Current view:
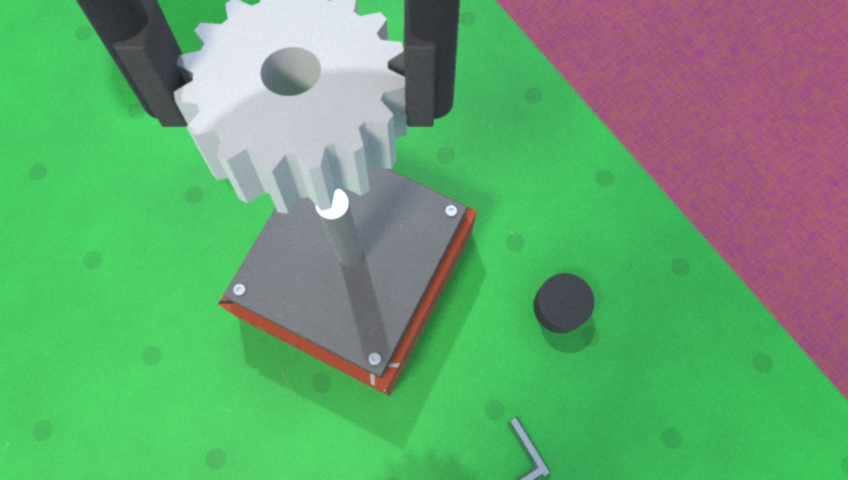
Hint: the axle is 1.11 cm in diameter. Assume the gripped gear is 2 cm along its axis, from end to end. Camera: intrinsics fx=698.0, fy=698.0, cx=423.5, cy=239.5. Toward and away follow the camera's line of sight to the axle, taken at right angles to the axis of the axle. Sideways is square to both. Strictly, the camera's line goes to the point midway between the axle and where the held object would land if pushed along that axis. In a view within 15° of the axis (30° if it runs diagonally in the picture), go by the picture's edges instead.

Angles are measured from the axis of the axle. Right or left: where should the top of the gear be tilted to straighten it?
left
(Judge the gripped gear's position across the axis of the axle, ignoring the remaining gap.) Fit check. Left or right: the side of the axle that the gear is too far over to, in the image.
Right
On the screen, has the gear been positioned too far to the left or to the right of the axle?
It has been positioned too far to the right.
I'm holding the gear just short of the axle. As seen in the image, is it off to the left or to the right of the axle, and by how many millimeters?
To the right, 0.9 mm
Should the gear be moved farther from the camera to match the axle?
No
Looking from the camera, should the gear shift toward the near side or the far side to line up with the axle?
Near side
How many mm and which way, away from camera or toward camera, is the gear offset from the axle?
0.7 mm away from the camera.
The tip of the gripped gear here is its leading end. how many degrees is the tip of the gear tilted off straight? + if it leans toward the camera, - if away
+8°
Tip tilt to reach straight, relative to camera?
8° away from the camera.
